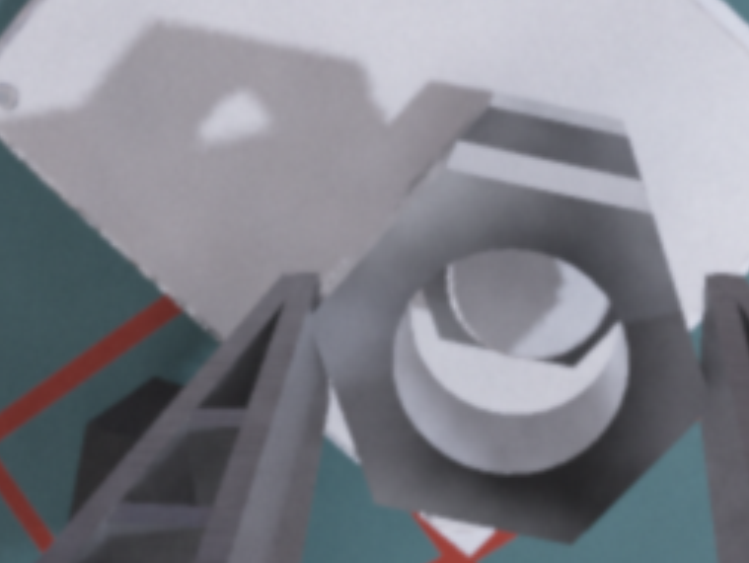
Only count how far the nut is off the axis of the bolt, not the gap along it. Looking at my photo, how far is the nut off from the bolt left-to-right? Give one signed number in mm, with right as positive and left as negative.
-1.2 mm
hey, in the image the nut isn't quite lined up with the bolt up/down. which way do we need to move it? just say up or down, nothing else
down
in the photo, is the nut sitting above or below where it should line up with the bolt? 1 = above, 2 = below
1
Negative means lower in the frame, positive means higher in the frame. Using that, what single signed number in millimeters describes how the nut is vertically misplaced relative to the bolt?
+2.1 mm
